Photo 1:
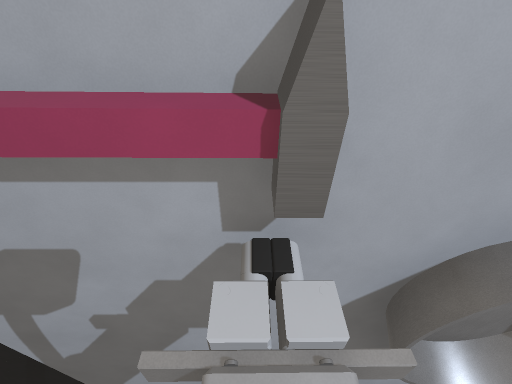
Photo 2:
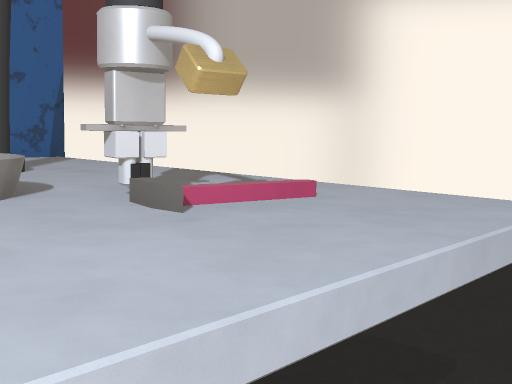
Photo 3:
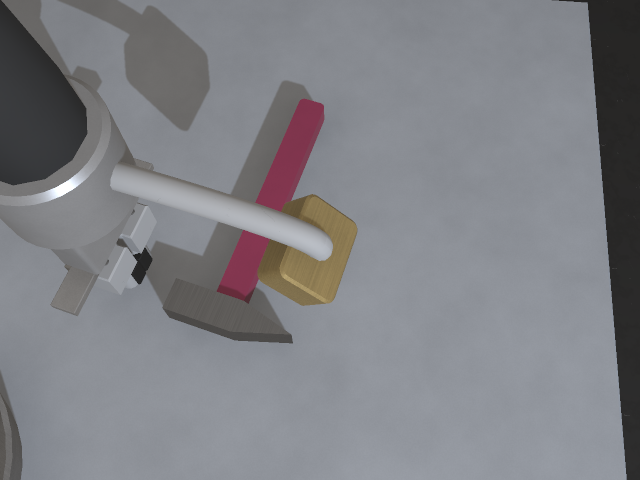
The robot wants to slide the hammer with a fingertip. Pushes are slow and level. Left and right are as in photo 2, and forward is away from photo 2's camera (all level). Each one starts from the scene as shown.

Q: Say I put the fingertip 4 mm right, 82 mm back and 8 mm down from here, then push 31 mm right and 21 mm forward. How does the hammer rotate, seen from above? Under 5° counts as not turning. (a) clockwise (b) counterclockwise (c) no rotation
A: c

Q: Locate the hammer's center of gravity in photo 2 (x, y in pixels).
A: [167, 193]

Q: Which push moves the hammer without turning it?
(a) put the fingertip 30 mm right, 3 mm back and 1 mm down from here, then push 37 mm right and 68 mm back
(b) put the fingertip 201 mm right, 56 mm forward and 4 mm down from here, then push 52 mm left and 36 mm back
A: (b)

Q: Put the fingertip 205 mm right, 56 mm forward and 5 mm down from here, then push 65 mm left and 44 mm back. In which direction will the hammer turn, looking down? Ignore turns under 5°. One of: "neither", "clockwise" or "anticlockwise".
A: neither
